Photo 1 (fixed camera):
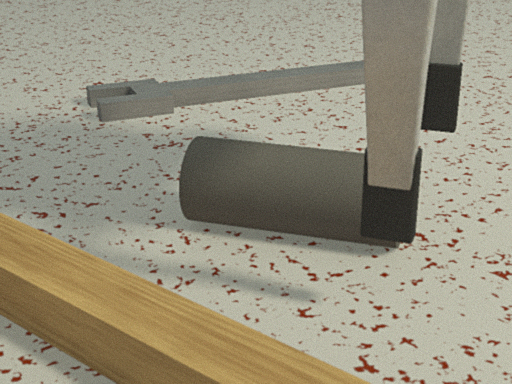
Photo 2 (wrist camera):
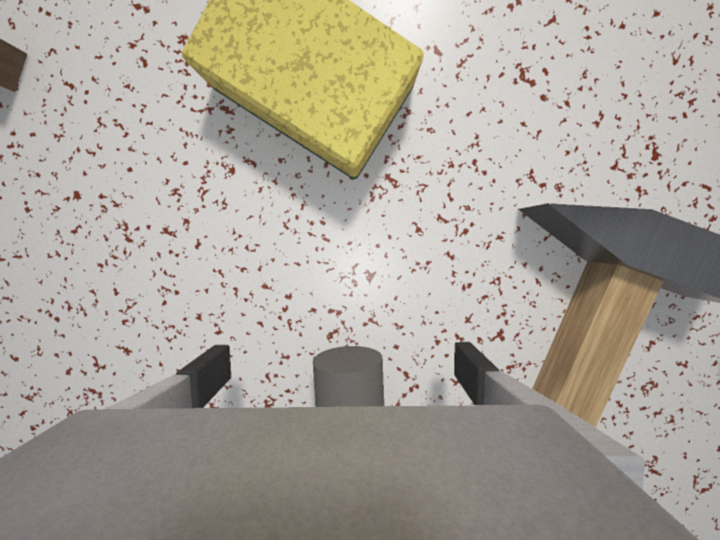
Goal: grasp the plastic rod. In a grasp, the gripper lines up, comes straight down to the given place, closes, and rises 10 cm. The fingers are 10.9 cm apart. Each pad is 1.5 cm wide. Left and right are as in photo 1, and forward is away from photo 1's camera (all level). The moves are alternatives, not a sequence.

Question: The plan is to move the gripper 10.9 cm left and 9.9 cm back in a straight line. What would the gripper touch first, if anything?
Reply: The plastic rod

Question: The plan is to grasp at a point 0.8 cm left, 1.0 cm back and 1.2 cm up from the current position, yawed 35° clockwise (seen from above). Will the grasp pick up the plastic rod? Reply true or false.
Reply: false

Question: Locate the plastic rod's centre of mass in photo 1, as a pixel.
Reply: (295, 190)

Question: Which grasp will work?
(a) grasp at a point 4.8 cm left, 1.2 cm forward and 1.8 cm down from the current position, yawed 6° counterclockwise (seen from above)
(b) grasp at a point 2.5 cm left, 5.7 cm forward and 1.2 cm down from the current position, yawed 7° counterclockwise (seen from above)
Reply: (a)

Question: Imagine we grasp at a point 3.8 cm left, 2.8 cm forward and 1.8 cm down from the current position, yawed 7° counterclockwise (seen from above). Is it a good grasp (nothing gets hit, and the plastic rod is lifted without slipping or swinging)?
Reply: Yes

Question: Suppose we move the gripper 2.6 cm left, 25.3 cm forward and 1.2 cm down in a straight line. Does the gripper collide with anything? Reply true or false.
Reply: true

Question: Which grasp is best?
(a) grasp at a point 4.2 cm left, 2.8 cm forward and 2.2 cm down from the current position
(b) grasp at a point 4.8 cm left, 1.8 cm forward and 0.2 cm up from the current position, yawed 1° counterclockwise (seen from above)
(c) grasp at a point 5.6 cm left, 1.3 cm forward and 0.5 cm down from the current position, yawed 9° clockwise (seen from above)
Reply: (a)

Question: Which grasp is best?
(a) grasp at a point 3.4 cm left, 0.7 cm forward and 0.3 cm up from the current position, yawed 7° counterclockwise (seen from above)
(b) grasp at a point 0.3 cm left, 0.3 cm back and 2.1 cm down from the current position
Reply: (b)

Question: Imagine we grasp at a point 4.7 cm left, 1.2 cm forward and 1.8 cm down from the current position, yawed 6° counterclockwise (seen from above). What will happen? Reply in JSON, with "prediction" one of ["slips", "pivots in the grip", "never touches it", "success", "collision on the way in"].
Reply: {"prediction": "success"}

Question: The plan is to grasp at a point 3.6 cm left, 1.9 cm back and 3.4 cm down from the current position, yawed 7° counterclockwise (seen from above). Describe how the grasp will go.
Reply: A finger hits the table on the way in.
